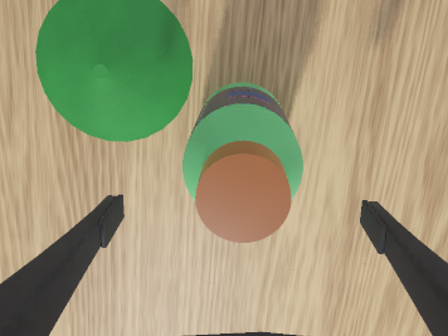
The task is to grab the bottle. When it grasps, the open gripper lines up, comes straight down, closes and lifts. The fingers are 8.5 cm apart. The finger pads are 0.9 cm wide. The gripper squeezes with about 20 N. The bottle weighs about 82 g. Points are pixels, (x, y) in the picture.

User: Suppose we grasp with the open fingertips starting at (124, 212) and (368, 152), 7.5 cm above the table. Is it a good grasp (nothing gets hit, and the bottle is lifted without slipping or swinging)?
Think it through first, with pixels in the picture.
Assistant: Way in: clear.
The fingers overlap it by 2.1 cm from their tips.
Width at the pads: 3.2 cm
Once gripped, the pads press on it about 30° from head-on.
Weight: about 82 g
Center of mass: (242, 149), 0.3 cm horizontally from the middle of where it's gripped
The pads can hold that.
Answer: Yes
